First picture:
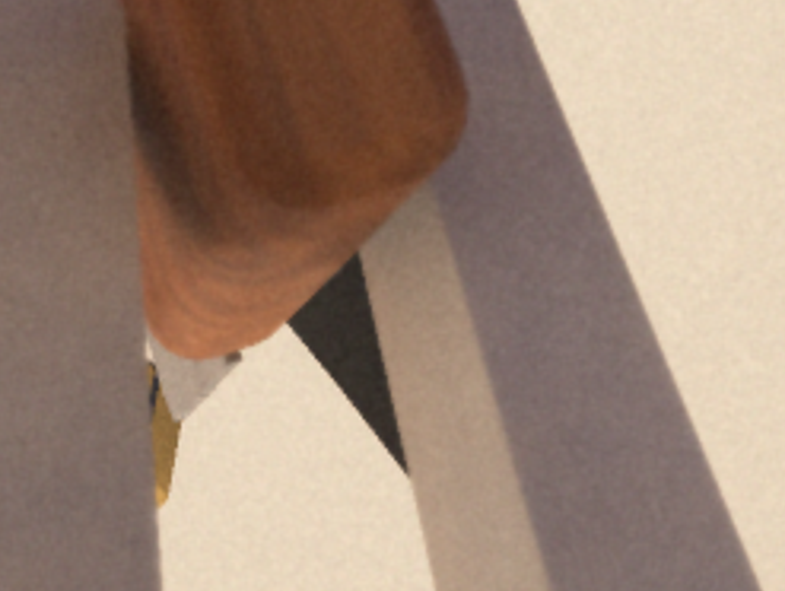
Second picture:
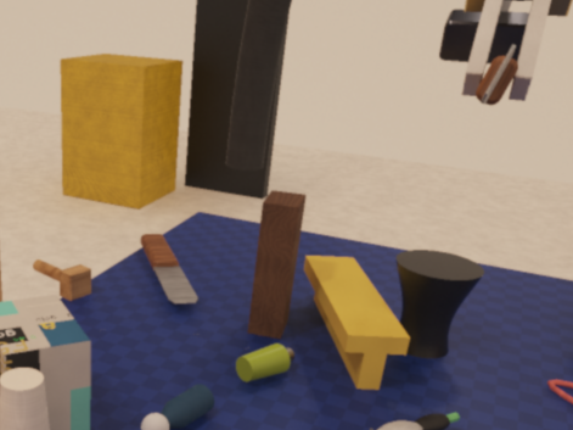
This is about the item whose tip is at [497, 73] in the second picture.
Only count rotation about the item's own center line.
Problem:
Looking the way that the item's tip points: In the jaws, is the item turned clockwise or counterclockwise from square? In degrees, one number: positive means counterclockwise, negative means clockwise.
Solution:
16
